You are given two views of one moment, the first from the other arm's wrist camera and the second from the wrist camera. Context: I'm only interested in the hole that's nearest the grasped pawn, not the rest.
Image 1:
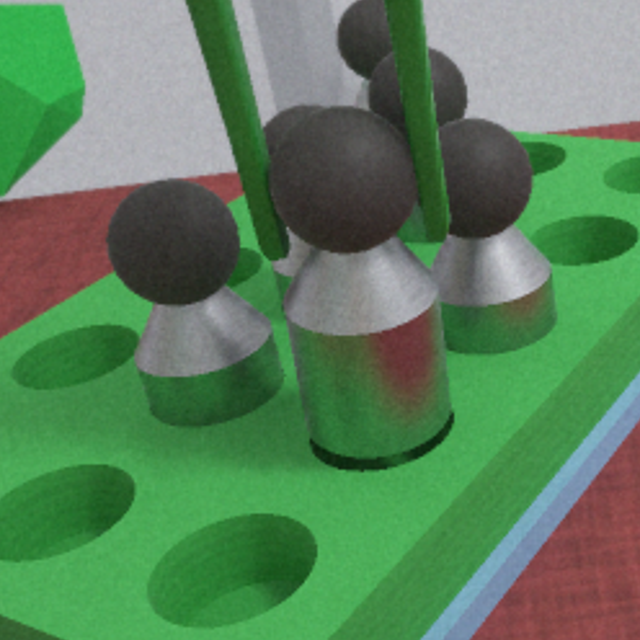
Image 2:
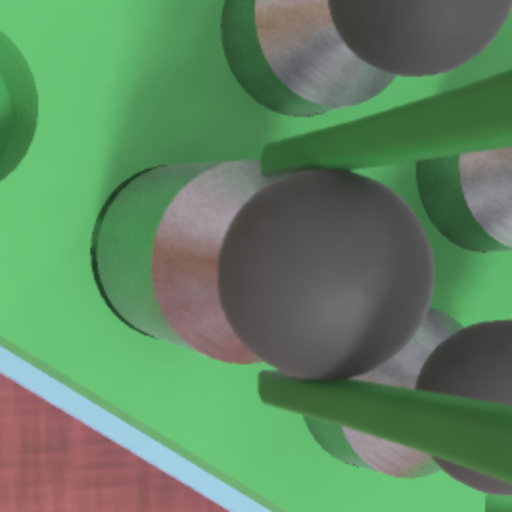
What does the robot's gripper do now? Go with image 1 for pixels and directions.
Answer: Tilt the grasped pawn's rear end 3° to the left and 4° away from the viewer, pivoting on its leading end. Then guide it straight in.
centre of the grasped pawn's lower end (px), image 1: (379, 414)
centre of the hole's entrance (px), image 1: (382, 427)
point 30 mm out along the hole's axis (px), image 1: (348, 272)
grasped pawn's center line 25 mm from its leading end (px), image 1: (360, 288)
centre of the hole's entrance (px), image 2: (173, 252)
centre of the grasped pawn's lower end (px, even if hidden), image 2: (180, 252)
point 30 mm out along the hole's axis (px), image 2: (272, 249)
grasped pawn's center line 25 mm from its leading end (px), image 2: (251, 263)
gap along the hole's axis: 2.8 mm
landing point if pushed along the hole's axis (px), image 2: (172, 252)
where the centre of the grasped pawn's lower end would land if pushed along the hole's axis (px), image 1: (382, 427)
